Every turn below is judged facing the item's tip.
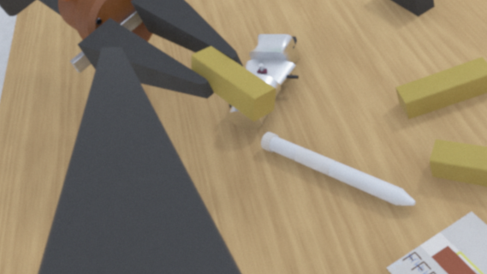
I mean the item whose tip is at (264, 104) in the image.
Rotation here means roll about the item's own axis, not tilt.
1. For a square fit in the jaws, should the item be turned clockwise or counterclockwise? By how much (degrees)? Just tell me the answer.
Counterclockwise, 21 degrees
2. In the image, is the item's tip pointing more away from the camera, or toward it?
Toward
